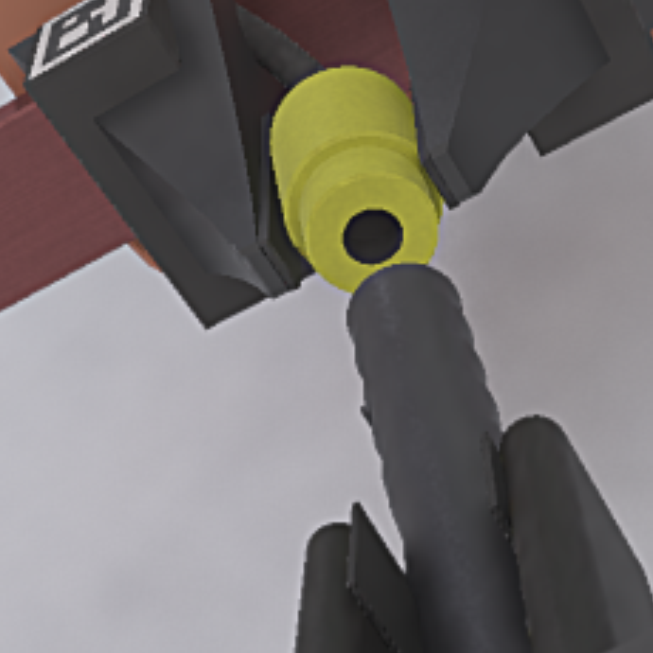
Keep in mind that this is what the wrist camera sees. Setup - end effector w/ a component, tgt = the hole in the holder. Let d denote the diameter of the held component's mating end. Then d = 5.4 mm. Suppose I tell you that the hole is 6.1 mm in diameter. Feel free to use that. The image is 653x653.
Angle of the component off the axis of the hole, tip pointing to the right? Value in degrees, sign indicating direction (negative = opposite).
0
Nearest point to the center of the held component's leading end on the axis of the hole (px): [389, 296]

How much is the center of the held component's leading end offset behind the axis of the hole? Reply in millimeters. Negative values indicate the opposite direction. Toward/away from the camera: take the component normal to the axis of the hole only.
-0.8

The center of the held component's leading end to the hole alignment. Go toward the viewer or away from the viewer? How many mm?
0.8 mm away
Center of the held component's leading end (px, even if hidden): [396, 286]
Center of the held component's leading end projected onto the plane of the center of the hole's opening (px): [379, 227]
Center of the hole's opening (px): [372, 236]

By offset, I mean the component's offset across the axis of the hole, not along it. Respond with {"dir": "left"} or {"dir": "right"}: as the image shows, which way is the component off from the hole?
{"dir": "right"}

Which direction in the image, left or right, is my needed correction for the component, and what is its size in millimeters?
Left, 0.8 mm
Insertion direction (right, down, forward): [-0.14, -0.60, 0.79]
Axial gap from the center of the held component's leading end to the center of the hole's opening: 12.3 mm
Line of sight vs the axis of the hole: 27 deg
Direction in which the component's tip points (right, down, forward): [-0.13, -0.60, 0.79]
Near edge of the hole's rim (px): [365, 209]
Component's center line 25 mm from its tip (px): [437, 431]
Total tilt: 0 deg
